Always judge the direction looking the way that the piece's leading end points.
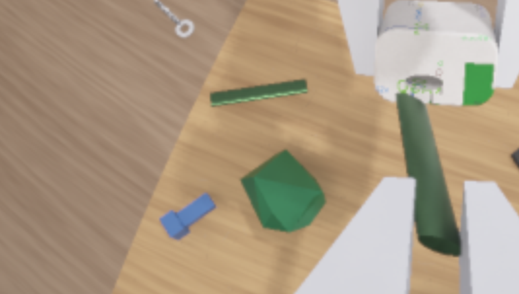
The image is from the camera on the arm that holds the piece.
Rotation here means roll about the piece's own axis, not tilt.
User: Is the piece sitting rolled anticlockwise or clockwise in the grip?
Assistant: Clockwise
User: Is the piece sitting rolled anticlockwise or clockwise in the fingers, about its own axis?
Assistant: Clockwise
